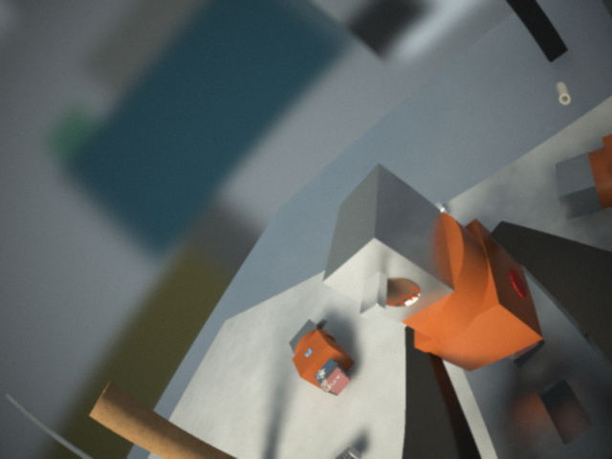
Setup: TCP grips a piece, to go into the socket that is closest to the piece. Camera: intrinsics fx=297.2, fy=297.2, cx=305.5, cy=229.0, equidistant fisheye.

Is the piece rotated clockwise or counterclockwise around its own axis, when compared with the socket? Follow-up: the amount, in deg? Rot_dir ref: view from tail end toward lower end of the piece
clockwise, 21°

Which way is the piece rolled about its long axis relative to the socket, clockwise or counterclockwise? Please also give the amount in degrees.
clockwise, 21°

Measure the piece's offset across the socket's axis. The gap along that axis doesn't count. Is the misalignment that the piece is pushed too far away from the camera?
No

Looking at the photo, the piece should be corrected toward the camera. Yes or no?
No

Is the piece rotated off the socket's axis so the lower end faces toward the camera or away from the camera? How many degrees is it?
away, 1°

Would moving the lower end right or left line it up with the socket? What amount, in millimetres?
left, 1.9 mm

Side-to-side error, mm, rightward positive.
1.9 mm

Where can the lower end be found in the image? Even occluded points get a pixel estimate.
(522, 334)

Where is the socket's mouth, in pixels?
(521, 340)

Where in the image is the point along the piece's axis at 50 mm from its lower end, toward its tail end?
(457, 287)

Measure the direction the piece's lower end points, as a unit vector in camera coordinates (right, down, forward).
[0.84, 0.50, 0.20]

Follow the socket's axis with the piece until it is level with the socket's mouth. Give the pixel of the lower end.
(526, 339)

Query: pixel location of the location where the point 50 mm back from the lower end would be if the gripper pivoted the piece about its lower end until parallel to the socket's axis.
(475, 267)
